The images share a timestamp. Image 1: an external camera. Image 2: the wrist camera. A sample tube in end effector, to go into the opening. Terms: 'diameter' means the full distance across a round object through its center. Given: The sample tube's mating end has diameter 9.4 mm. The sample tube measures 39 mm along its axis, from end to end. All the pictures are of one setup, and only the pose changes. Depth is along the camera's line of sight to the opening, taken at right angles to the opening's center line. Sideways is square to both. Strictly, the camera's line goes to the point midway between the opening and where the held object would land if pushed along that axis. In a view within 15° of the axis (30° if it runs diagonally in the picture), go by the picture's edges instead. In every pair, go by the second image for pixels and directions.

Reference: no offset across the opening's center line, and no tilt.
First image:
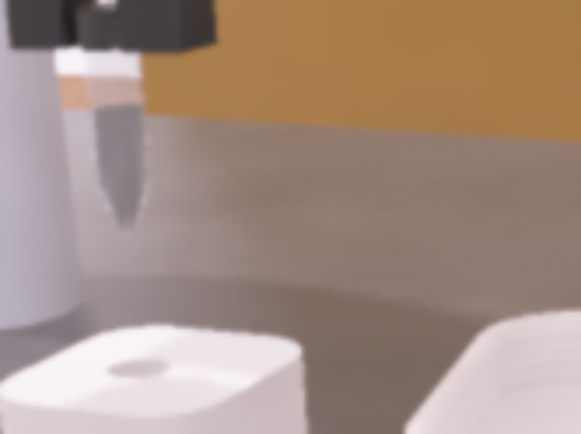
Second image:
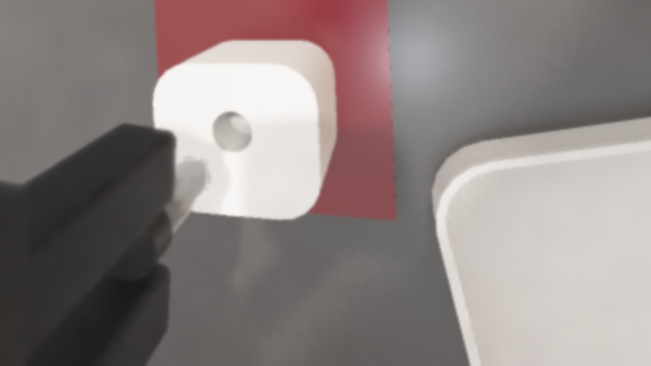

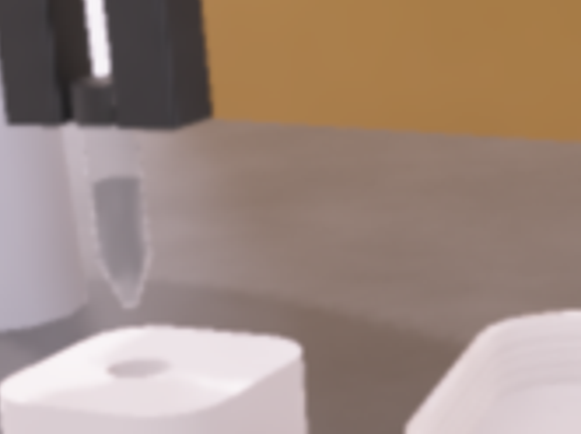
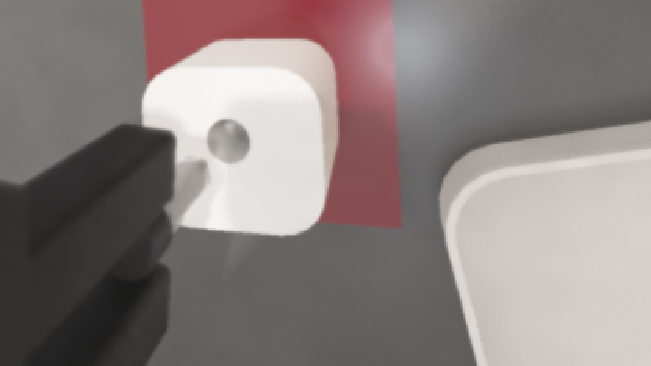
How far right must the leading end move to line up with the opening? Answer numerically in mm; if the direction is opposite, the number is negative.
+2.8
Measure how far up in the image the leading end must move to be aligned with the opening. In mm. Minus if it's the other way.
+1.3
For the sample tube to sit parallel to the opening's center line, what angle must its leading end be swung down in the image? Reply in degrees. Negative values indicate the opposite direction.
-1.2
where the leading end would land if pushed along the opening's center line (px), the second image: (217, 145)

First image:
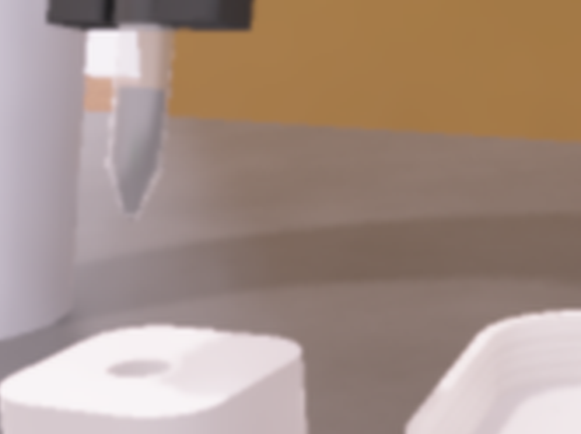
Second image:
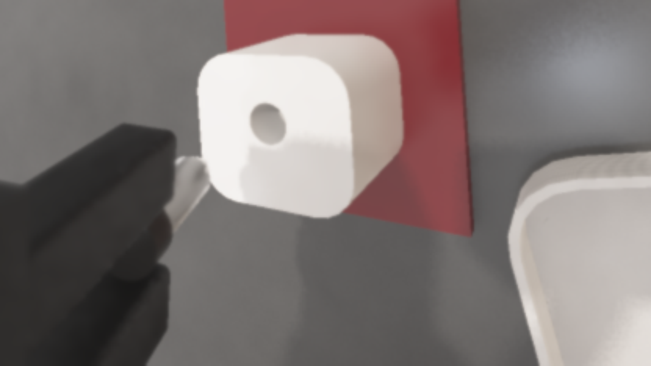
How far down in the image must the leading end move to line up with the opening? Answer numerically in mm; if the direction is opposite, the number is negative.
-0.9
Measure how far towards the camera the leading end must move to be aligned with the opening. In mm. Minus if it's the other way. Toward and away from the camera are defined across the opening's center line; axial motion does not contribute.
+3.1
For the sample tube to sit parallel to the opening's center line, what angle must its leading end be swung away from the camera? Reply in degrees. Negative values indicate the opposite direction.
-14.2
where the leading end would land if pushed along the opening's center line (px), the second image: (261, 131)

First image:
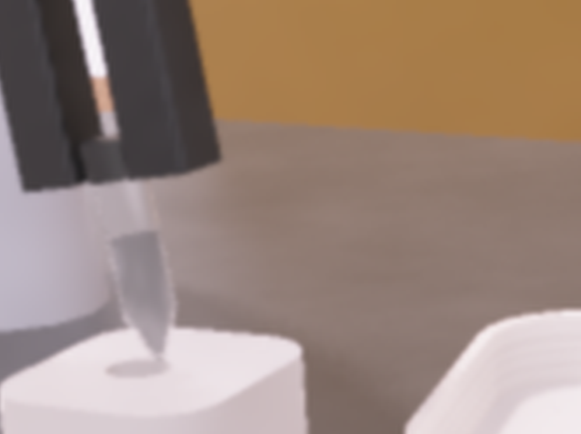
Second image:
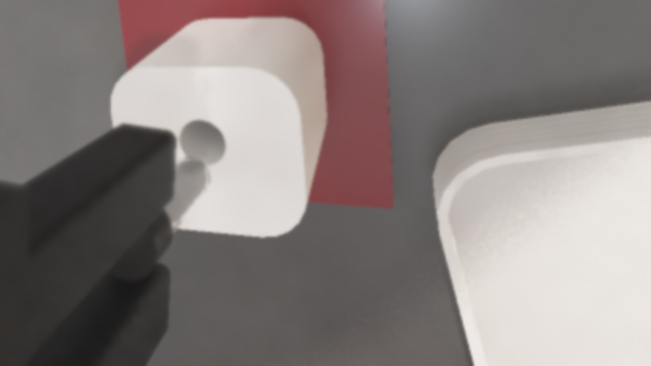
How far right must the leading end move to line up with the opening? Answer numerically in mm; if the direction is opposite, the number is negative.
-2.8
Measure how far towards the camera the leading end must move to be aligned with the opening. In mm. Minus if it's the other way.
+3.1
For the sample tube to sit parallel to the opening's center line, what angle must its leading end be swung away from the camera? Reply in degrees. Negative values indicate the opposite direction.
-7.0
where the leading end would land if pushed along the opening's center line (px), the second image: (205, 159)

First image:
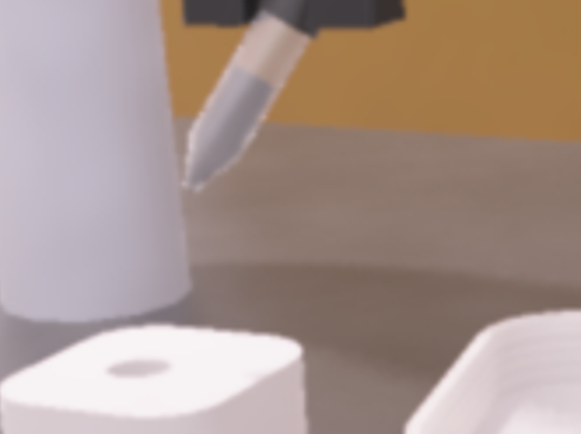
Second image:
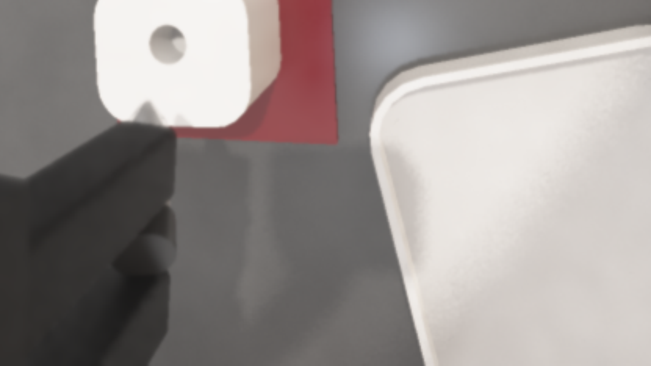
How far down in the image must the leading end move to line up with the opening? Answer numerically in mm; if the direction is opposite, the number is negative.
-10.8
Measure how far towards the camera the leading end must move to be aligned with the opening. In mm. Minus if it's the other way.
-3.2
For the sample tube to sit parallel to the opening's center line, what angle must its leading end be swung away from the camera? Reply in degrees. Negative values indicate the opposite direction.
-8.4
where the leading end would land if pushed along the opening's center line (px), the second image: (193, 74)
